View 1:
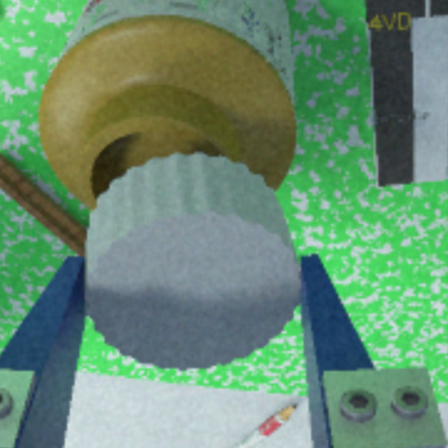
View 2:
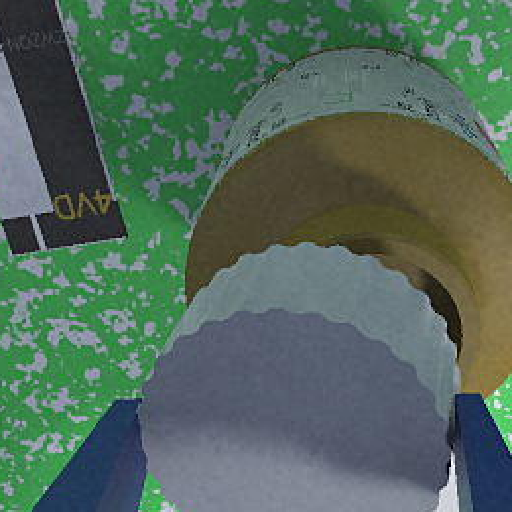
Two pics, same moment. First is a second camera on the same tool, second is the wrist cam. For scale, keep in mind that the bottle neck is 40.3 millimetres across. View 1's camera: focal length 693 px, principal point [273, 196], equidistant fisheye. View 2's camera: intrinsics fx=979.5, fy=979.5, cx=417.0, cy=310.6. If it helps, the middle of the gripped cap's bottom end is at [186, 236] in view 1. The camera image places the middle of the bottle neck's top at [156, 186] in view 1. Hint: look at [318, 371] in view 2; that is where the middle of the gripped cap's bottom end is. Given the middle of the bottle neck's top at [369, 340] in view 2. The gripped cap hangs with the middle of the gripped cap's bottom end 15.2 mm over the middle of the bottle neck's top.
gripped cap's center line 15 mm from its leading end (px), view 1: [192, 281]
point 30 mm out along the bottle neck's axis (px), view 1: [140, 275]
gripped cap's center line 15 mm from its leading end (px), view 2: [300, 425]
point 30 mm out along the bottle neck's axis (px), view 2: [375, 431]
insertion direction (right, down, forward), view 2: [-0.07, -0.43, 0.90]
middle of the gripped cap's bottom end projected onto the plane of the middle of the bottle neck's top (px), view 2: [320, 329]
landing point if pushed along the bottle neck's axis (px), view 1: [191, 194]

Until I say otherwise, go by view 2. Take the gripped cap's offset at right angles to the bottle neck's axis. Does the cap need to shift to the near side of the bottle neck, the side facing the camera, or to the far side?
far

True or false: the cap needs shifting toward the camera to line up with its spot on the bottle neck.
False

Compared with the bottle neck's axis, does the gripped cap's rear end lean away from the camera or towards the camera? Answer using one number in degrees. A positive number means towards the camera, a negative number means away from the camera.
-4

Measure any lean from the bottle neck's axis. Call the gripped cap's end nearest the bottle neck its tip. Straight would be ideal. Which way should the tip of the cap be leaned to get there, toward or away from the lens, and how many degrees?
Away from the lens, 4°

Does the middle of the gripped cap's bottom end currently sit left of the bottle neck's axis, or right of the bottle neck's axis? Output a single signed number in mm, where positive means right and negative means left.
-8.7

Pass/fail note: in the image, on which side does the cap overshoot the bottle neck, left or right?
Left

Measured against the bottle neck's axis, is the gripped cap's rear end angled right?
no

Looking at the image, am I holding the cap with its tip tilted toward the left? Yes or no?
No
